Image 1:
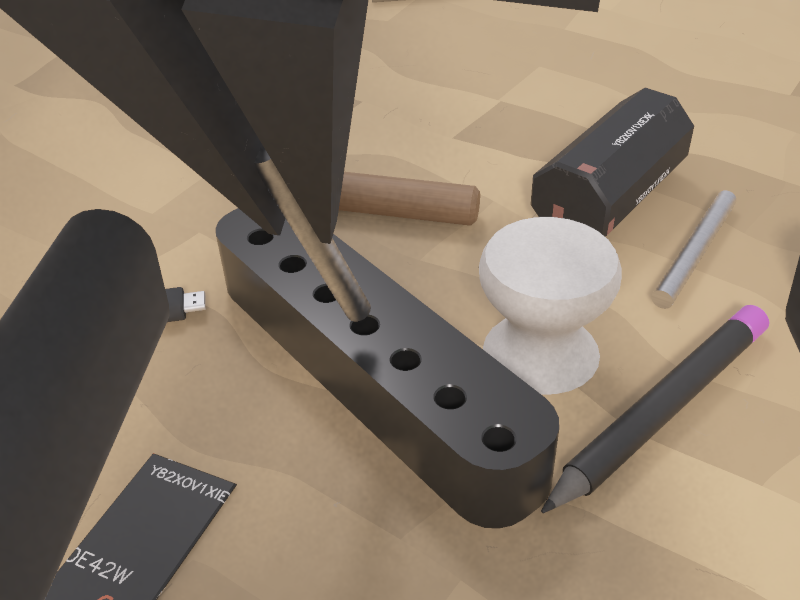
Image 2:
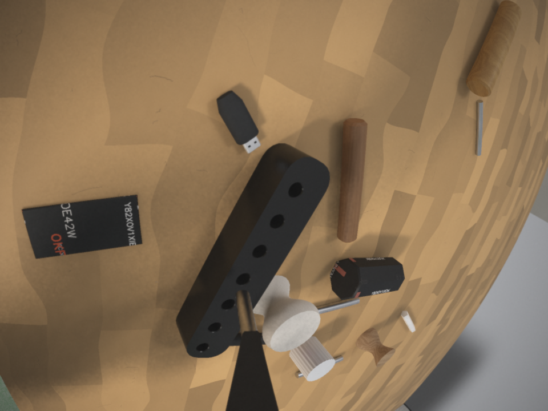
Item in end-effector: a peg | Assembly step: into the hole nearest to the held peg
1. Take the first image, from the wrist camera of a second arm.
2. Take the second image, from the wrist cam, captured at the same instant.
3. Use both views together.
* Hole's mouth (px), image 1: (364, 324)
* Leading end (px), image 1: (358, 310)
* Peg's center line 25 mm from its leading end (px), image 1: (326, 257)
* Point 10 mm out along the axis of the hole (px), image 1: (362, 298)
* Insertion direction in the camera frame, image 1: [0.03, 0.75, 0.66]
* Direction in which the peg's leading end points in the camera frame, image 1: [0.28, 0.54, 0.79]
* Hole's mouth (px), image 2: (243, 279)
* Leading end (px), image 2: (242, 295)
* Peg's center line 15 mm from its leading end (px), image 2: (245, 314)
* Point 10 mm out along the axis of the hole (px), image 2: (251, 291)
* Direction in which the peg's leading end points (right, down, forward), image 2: [-0.19, -0.32, 0.93]
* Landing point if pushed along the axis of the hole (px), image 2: (234, 283)
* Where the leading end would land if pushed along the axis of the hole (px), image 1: (360, 337)
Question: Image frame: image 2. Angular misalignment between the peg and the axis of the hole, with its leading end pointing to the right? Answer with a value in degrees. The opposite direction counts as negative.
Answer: 13
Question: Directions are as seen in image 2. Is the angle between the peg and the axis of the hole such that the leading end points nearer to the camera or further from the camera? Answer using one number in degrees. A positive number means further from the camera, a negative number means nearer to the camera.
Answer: 16
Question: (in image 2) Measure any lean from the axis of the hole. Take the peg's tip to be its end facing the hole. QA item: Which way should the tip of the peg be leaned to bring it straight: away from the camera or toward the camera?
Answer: The tip should be leaned 16° toward the camera.
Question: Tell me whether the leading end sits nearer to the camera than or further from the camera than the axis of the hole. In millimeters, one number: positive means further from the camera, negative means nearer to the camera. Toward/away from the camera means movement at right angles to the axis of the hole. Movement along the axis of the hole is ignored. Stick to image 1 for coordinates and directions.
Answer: -4.9
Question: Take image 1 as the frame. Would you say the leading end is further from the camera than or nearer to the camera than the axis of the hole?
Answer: Nearer
